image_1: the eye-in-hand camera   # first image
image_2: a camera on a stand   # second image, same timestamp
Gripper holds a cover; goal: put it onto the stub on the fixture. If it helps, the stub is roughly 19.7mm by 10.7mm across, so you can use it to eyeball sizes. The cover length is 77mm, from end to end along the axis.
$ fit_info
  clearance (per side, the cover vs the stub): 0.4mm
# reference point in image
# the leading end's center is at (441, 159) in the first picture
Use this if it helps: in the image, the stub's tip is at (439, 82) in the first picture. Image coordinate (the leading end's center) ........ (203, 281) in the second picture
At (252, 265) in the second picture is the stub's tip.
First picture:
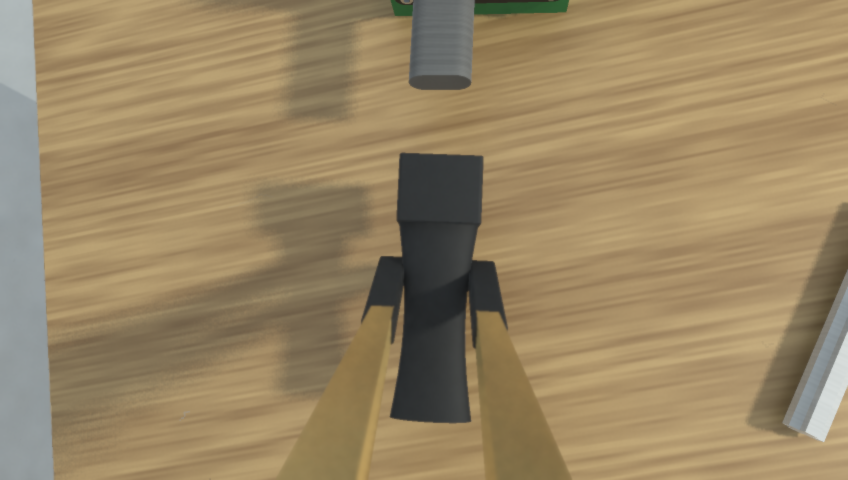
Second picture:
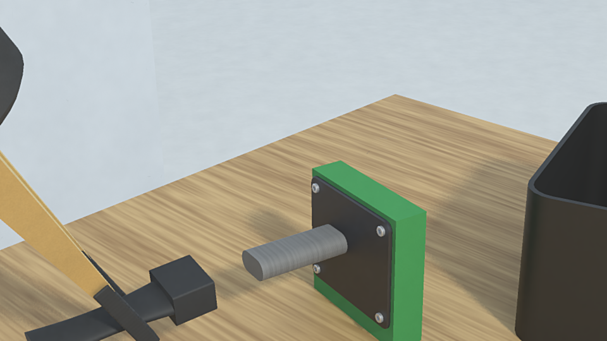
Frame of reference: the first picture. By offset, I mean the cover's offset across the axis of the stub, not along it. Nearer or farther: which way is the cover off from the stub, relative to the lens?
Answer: Nearer
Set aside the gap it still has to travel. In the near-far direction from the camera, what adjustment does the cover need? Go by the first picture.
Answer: Move it farther from the camera.
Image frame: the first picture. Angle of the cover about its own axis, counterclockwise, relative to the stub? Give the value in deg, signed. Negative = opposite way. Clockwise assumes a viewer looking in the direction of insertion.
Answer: -5
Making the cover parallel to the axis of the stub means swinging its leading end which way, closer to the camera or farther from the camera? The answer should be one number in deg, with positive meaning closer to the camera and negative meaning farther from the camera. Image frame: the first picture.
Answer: -5
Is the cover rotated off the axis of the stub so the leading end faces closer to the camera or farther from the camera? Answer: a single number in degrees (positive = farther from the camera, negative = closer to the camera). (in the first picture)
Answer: -5
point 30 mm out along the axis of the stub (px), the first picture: (435, 175)
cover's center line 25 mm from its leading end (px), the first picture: (437, 241)
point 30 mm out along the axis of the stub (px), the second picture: (192, 285)
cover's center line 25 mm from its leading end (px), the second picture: (151, 302)
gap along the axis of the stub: 25.6 mm
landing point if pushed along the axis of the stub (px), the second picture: (254, 264)
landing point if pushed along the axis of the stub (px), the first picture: (444, 80)
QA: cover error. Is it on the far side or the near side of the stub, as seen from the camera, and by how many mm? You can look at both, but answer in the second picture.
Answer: Near side, 2.2 mm
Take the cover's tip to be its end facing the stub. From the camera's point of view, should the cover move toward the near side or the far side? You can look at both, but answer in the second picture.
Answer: Toward the far side.
